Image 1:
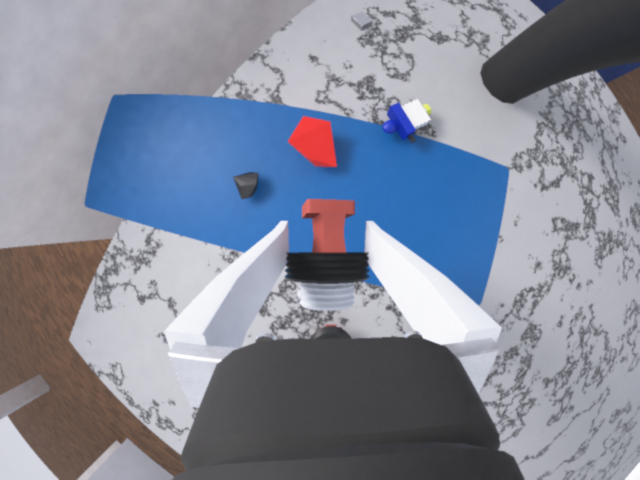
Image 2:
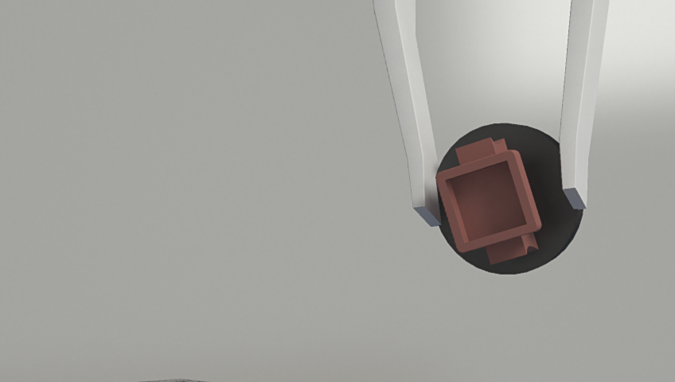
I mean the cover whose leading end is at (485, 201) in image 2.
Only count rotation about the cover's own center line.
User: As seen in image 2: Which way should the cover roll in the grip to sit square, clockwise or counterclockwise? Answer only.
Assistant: Clockwise
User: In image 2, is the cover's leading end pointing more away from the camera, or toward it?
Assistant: Toward
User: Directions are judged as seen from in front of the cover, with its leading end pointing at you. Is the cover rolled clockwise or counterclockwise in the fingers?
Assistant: Counterclockwise
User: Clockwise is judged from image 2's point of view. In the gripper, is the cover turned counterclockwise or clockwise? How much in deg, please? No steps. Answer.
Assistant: Counterclockwise, 10.0 deg
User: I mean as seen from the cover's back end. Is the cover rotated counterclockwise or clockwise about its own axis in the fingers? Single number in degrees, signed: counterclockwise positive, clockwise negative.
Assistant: -10.0
